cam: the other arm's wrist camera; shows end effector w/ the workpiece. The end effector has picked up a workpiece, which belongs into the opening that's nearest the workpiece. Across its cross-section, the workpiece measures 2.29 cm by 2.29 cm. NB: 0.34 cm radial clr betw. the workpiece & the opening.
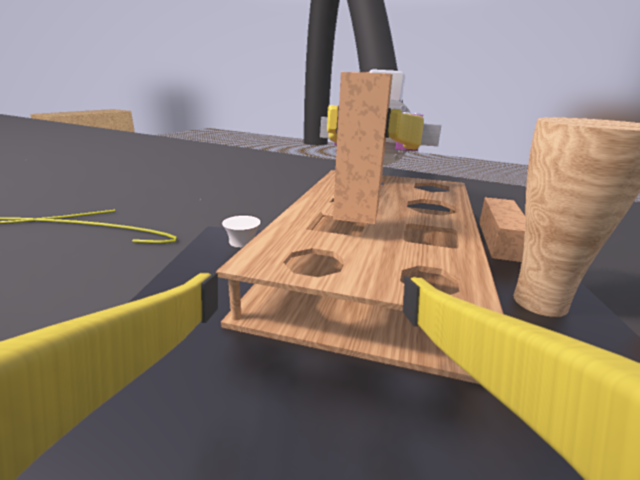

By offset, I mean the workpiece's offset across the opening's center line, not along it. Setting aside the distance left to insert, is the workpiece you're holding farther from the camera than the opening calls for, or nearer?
Nearer
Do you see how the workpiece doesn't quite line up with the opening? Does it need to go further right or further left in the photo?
It needs to go further left.
